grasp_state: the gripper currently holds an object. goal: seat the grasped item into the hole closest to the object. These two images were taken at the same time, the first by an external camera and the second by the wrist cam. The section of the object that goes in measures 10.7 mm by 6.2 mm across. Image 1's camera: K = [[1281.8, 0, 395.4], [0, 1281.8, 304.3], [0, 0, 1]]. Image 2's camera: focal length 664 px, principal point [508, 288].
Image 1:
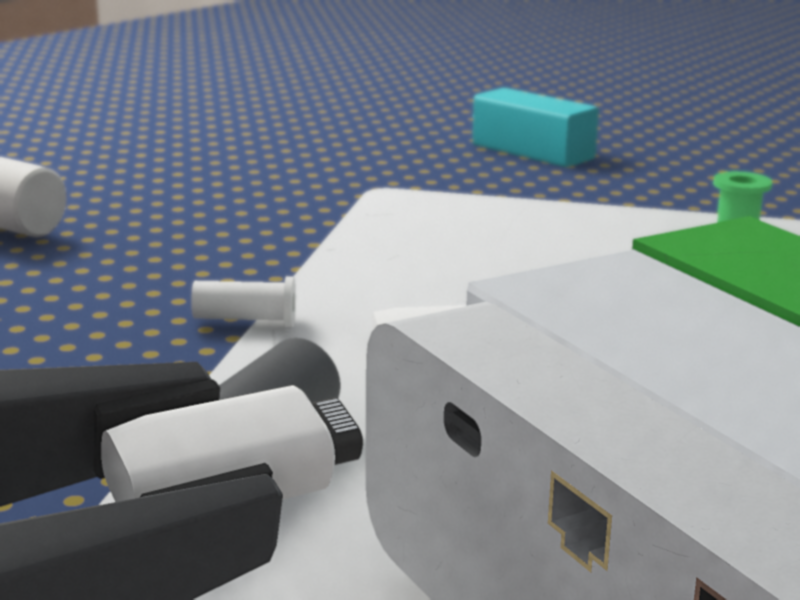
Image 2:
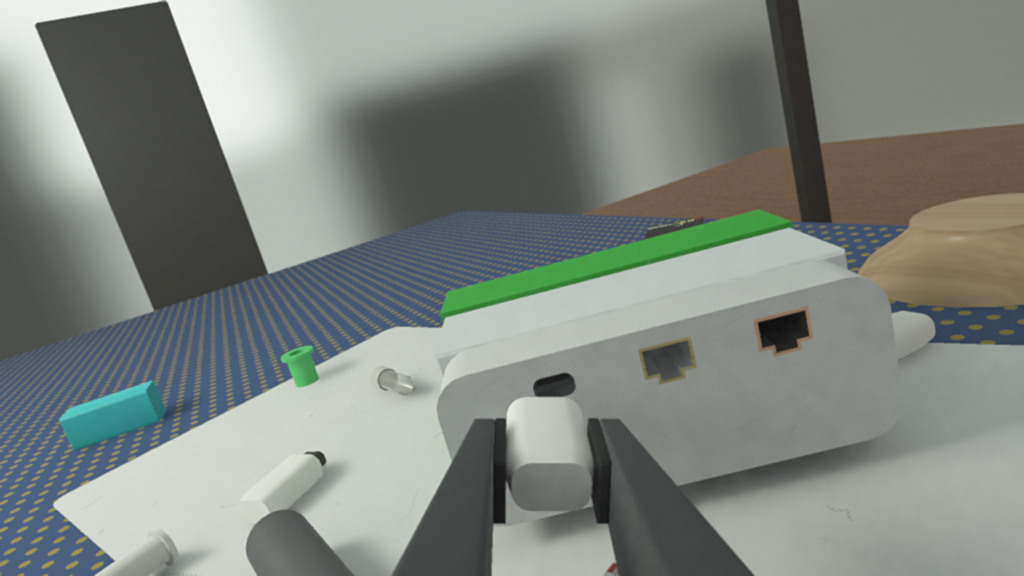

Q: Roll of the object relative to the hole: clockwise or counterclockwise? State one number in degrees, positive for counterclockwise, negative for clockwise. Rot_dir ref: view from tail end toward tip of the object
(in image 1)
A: -15

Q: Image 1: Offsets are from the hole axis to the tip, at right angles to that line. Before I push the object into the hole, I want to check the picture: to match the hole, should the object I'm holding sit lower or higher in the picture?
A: lower

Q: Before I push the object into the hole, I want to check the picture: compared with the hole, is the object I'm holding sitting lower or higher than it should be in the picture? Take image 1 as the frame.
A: higher

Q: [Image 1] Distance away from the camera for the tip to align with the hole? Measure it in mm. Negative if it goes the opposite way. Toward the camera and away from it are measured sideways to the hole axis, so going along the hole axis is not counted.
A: -1.0

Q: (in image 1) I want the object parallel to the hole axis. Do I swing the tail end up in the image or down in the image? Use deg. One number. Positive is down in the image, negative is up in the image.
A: +1

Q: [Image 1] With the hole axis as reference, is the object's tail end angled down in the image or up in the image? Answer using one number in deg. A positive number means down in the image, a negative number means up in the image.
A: -1

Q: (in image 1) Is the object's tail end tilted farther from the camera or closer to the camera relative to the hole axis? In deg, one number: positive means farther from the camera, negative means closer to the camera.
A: -1

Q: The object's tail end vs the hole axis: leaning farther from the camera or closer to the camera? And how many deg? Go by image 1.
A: closer, 1°

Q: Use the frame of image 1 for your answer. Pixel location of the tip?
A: [347, 428]

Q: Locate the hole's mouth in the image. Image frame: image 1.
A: [462, 429]

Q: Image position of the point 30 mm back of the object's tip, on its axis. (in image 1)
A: [157, 470]

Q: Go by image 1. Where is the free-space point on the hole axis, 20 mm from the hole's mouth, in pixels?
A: [348, 458]

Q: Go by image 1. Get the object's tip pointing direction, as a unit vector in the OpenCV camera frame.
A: [0.87, -0.15, 0.47]

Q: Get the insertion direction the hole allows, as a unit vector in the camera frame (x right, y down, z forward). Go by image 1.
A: [0.87, -0.18, 0.46]

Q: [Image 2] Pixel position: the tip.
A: [542, 408]

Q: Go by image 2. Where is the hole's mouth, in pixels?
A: [554, 387]

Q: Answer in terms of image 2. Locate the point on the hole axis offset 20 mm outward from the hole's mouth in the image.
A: [560, 420]

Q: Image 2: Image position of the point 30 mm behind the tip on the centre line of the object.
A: [549, 471]

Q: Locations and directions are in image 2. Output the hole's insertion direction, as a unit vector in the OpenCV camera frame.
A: [0.00, -0.25, 0.97]

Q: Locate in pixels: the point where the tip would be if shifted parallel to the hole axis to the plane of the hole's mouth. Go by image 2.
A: [539, 378]

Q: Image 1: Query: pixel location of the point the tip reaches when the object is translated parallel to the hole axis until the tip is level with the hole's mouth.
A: [451, 402]

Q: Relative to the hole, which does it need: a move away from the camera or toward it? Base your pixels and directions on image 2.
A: away

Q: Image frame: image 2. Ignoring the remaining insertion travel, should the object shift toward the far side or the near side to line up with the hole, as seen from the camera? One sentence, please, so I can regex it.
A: It should shift toward the far side.
